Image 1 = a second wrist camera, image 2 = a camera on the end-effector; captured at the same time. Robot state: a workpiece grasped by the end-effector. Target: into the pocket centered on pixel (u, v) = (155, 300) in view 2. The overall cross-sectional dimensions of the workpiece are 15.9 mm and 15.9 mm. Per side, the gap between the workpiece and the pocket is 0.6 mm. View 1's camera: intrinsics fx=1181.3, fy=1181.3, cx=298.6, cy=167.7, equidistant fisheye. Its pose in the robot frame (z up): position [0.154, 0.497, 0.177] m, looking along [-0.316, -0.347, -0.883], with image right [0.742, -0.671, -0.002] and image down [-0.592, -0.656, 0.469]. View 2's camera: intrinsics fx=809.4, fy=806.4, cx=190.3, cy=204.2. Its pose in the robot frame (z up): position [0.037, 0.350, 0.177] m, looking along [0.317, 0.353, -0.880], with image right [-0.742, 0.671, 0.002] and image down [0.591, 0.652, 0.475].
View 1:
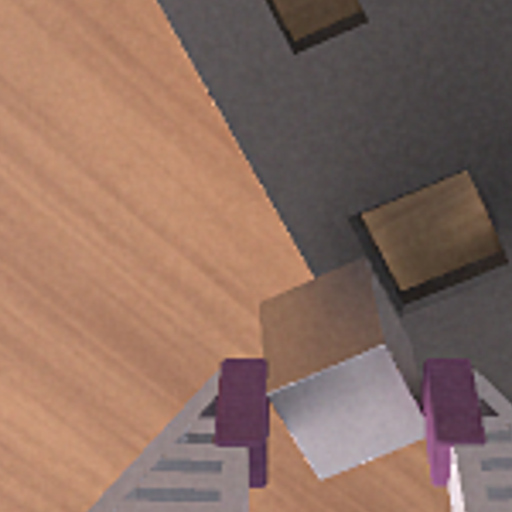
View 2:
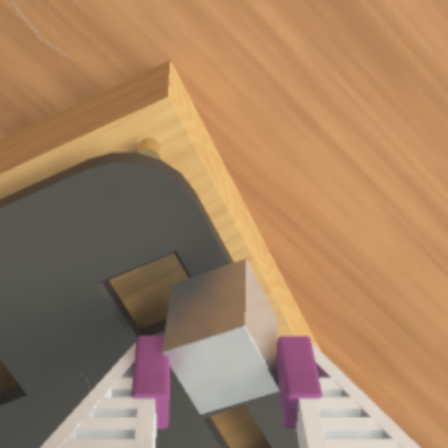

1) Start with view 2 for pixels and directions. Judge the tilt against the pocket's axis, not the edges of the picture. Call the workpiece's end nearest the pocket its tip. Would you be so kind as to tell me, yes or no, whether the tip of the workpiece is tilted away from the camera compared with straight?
No
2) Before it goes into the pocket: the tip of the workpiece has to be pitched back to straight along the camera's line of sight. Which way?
Away from the lens
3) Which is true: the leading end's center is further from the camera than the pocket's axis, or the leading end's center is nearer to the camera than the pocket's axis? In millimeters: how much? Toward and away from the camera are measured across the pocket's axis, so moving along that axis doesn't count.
nearer, 6.8 mm
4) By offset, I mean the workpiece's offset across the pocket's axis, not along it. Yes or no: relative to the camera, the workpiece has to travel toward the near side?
No
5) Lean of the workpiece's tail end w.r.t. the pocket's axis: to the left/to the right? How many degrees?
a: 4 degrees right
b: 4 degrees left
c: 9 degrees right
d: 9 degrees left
b
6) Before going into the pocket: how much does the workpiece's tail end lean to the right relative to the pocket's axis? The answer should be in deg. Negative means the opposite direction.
-4
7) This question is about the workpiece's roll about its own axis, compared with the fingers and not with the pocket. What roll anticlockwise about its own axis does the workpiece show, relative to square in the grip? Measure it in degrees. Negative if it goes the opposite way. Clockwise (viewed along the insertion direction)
25
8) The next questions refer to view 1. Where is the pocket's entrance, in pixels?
(435, 244)
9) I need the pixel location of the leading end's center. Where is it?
(335, 322)
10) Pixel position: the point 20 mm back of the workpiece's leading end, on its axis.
(350, 411)
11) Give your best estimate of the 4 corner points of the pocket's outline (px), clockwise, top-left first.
(356, 220), (467, 173), (510, 266), (403, 309)
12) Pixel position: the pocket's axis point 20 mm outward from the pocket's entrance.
(449, 325)
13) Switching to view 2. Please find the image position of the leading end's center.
(225, 301)
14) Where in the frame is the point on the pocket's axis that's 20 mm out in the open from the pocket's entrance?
(152, 361)
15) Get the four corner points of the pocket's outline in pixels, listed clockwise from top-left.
(101, 285), (173, 255), (208, 315), (139, 343)
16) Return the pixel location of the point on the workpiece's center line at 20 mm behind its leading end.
(221, 368)
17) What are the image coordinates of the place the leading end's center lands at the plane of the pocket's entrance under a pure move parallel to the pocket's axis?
(223, 274)
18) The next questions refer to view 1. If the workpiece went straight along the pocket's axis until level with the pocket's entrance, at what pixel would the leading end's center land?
(334, 283)
